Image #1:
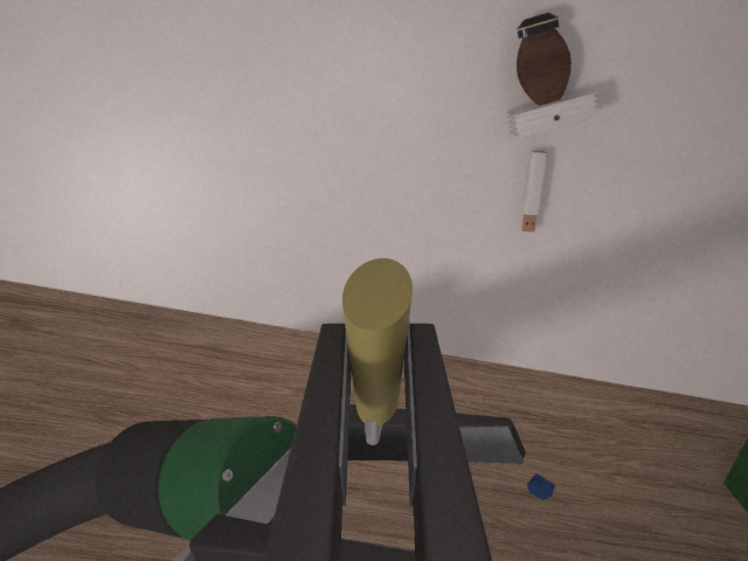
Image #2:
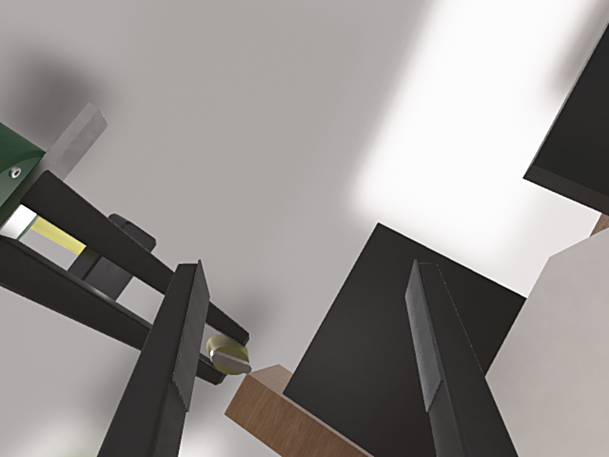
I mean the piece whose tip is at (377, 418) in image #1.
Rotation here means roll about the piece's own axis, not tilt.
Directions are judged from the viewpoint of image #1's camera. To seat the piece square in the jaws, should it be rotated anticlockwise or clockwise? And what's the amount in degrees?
Anticlockwise, 12°
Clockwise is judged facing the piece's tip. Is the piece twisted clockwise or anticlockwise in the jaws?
Anticlockwise
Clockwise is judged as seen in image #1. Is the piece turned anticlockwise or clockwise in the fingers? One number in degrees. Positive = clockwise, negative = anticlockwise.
12
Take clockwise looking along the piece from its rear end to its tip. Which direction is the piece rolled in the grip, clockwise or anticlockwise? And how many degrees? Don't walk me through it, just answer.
Clockwise, 12°
